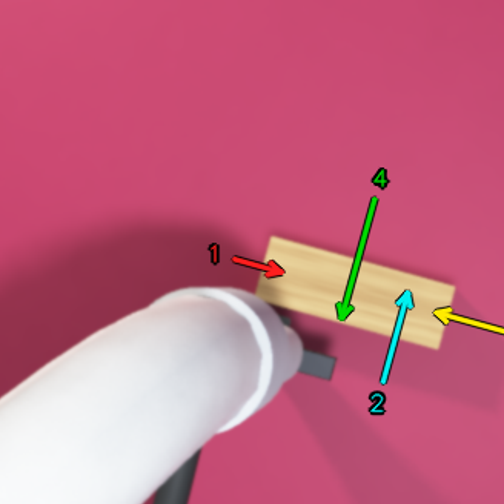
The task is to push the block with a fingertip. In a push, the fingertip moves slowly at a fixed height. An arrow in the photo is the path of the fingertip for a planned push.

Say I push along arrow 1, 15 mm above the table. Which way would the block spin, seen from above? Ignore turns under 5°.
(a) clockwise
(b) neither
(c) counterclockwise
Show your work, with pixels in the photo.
The push goes from (234, 259) to (281, 272).
In the photo, it goes mostly right.
The center of mass is at (356, 292).
The push's line passes through the center of mass.
Pushing right, through the center of mass, slides it with almost no turn.
Answer: b
